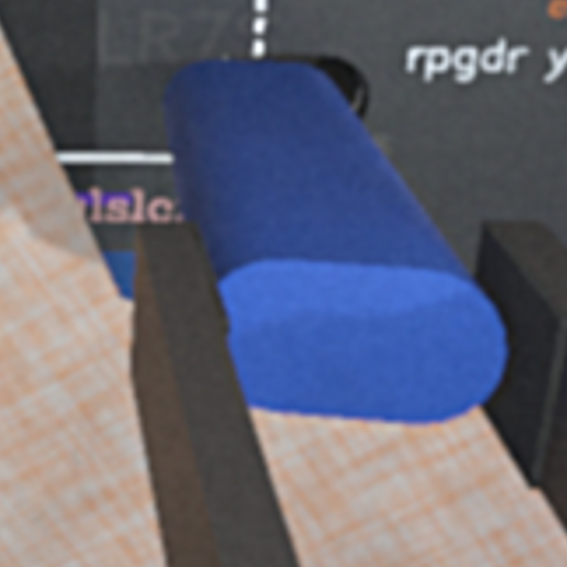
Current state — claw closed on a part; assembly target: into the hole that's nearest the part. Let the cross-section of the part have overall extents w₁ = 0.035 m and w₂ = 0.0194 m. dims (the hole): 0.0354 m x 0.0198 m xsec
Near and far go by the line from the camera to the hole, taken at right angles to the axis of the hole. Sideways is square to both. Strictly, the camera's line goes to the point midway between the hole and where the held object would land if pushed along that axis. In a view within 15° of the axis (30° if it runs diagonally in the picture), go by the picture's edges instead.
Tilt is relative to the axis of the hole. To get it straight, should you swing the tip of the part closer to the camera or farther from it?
closer

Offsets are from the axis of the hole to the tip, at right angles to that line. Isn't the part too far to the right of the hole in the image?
No

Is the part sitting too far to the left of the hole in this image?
Yes

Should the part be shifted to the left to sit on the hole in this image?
No
